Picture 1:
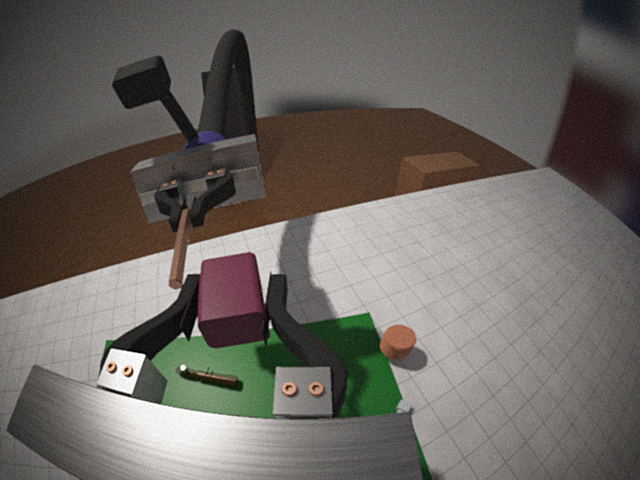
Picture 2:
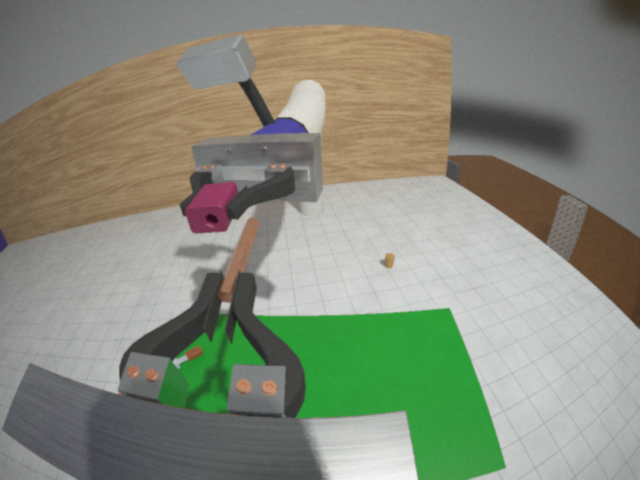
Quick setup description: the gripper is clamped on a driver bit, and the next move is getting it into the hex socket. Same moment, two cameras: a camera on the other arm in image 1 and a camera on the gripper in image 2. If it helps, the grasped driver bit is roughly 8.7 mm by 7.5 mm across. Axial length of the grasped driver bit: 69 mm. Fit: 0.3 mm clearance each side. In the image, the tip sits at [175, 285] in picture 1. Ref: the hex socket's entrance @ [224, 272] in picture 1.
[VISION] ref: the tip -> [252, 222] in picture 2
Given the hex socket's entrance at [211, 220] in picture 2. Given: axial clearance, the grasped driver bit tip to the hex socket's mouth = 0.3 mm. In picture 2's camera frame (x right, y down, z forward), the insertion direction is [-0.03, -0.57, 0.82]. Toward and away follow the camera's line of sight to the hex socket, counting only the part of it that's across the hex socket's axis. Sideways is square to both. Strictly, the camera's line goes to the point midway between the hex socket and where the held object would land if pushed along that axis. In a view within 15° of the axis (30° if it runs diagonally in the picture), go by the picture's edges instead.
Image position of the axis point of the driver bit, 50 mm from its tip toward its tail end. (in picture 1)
[184, 228]
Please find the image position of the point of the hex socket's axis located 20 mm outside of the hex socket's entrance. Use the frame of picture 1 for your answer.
[224, 248]
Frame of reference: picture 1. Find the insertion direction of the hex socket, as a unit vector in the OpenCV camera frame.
[0.27, 0.58, -0.77]
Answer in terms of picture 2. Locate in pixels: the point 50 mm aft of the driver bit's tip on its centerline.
[234, 271]
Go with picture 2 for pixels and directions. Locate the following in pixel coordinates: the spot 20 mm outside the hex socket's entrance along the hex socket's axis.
[201, 237]
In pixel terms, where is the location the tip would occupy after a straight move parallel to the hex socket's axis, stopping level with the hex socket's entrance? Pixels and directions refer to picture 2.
[252, 222]
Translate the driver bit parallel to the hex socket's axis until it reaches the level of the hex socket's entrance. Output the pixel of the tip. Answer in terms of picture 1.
[175, 285]
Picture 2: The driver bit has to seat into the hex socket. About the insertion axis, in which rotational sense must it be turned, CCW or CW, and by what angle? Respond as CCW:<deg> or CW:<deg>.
CW:20.0
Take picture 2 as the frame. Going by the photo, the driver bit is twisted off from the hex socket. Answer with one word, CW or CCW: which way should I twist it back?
CW
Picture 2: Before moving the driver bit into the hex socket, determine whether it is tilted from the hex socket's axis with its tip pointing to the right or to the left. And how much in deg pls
right, 1.6 degrees
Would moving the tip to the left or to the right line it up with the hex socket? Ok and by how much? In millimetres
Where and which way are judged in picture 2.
left, 25 mm
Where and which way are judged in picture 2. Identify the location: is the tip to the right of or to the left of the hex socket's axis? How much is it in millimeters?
right, 25 mm
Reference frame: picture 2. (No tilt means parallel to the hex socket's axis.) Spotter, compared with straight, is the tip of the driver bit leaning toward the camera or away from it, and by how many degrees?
Away from the camera, 2.2°
